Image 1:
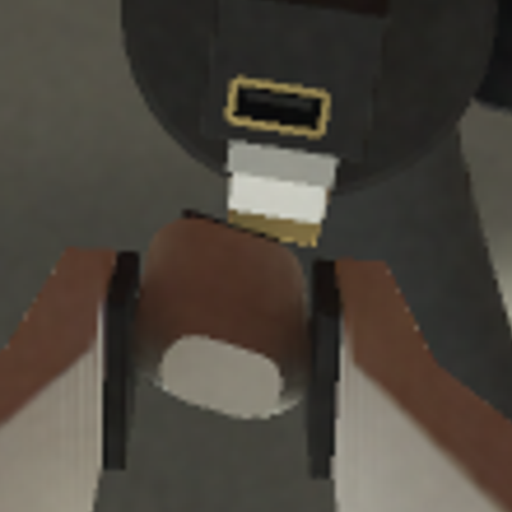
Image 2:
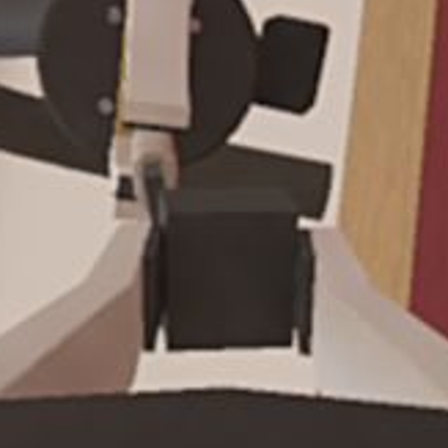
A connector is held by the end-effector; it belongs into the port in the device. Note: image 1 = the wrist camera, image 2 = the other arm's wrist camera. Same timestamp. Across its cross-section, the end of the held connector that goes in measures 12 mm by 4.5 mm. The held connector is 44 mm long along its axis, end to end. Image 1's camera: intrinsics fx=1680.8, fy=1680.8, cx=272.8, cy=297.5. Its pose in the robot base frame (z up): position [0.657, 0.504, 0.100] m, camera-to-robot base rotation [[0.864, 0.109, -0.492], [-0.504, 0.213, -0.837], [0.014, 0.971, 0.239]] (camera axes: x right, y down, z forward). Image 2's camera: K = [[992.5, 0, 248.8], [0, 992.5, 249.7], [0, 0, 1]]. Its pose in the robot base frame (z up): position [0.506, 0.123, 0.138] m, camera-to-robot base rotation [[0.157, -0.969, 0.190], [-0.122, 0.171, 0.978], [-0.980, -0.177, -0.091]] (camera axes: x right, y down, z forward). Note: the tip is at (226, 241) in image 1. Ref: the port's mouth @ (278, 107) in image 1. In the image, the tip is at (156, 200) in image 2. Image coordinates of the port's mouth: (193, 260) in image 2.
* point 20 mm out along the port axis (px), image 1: (270, 144)
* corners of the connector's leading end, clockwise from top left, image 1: (183, 207), (282, 239), (270, 274), (171, 243)
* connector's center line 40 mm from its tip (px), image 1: (221, 360)
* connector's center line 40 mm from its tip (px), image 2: (155, 152)
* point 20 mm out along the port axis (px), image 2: (183, 227)
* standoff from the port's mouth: 51 mm
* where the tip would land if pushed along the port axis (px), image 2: (174, 275)
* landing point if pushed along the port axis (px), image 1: (254, 127)
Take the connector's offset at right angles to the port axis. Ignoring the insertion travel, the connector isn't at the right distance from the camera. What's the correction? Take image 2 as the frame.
Bring it closer to the camera.
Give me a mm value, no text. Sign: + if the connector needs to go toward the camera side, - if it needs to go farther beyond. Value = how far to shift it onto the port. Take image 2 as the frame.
2
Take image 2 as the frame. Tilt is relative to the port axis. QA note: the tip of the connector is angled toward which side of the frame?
Left
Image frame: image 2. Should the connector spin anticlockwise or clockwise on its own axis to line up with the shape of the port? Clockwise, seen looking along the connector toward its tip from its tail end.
anticlockwise
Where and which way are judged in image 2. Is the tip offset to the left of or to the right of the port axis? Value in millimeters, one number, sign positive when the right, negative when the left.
-4
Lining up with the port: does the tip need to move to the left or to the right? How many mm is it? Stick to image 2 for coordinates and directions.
right, 4 mm
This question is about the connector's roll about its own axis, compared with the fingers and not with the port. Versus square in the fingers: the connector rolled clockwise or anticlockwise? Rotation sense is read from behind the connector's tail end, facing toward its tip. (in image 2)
clockwise
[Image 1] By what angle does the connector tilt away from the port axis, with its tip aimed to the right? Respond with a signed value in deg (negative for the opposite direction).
-4
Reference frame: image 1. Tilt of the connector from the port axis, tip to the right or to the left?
left
